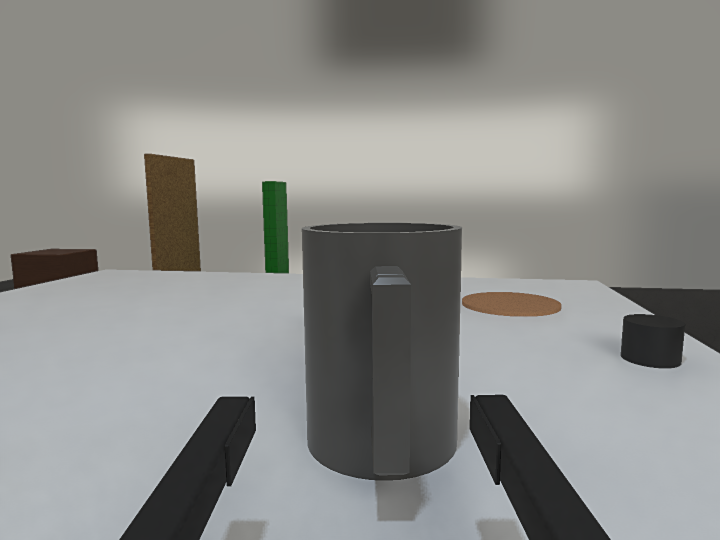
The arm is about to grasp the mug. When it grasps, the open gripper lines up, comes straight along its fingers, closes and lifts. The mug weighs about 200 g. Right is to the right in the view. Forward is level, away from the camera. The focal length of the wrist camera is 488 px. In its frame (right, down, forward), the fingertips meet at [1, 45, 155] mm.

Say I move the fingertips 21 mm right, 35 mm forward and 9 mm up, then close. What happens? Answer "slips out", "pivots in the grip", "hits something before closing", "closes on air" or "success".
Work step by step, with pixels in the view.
Open fingertips: [329, 349] and [505, 348]
Their height above the table: 53 mm
Way in: clear.
The fingers overlap it by 31 mm from their tips.
Width at the pads: 12 mm
Once gripped, the pads press on it head-on.
Weight: about 200 g
Center of mass: [382, 352]
The pads can hold that.
Answer: success

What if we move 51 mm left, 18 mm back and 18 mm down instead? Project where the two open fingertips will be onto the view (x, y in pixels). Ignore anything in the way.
[65, 501] and [303, 500]

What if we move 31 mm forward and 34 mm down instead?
[275, 461] and [449, 460]
